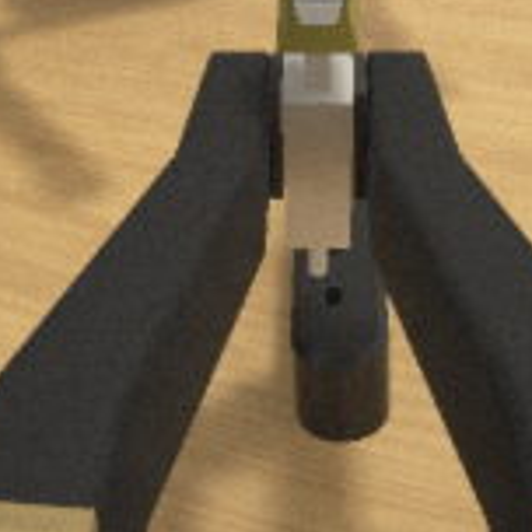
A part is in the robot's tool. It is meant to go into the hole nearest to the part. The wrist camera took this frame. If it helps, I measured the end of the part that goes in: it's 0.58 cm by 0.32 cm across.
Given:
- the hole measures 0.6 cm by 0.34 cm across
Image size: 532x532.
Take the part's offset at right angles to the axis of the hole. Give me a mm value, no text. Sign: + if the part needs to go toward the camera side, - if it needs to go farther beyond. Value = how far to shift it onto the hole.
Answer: -3.3
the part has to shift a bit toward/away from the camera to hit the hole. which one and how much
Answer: away, 3.3 mm
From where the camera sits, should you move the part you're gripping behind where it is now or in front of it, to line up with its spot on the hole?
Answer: Behind
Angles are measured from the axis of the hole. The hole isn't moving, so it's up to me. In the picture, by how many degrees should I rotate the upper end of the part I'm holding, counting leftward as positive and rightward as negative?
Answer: 2°
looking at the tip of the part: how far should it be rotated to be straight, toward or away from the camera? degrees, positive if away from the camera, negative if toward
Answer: -17°
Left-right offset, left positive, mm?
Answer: 2.4 mm
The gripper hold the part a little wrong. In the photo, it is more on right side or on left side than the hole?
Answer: Left side
